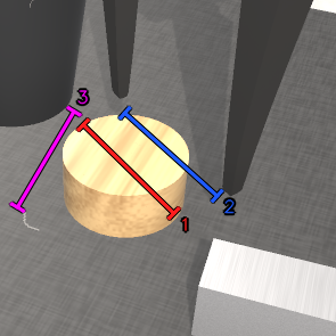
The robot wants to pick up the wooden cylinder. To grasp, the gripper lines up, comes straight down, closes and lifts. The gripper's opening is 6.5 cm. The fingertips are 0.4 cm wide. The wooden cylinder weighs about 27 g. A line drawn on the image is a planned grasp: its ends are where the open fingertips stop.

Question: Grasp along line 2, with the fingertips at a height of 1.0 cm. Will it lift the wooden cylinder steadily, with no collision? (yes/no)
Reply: no
